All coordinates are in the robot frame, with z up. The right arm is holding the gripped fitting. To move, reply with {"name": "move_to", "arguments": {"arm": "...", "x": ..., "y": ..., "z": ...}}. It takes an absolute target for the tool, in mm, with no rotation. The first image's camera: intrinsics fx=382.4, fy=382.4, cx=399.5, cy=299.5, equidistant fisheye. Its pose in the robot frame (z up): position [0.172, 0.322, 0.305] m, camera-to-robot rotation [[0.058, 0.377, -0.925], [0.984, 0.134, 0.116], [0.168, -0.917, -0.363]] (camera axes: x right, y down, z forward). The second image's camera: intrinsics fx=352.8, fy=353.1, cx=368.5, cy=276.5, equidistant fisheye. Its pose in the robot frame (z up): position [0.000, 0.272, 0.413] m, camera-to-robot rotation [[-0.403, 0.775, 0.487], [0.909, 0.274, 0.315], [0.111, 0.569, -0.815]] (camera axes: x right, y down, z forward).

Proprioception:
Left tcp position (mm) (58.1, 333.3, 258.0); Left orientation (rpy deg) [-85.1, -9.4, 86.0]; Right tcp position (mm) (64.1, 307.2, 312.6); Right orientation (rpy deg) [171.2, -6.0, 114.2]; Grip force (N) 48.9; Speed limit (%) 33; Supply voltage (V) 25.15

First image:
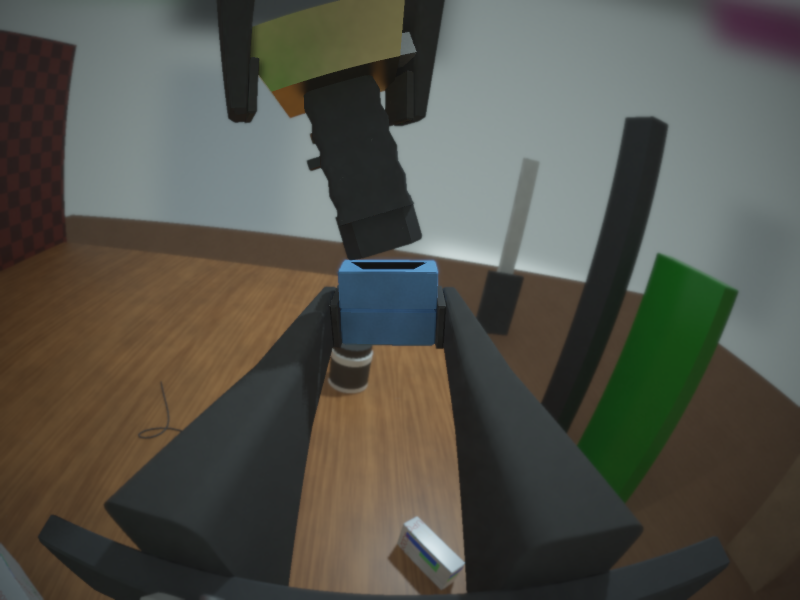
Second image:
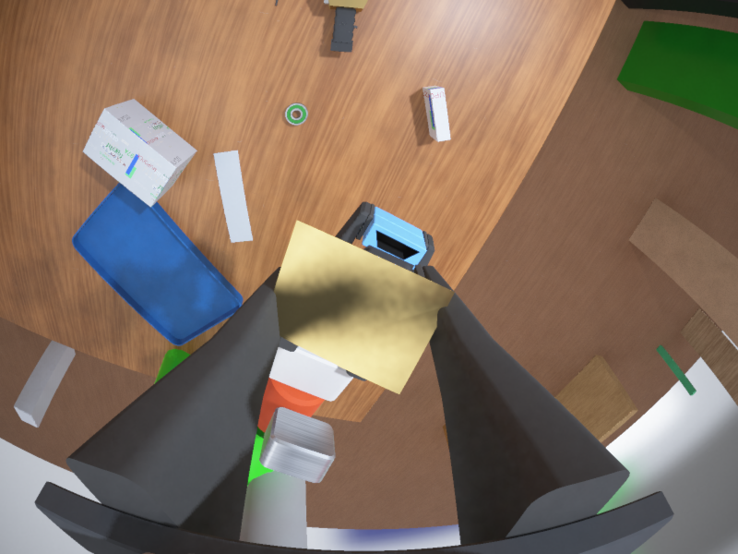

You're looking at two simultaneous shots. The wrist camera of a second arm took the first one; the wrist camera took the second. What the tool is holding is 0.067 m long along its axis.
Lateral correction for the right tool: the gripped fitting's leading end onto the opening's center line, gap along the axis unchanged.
{"name": "move_to", "arguments": {"arm": "right", "x": 59.2, "y": 307.8, "z": 312.7}}

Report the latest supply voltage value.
25.15 V
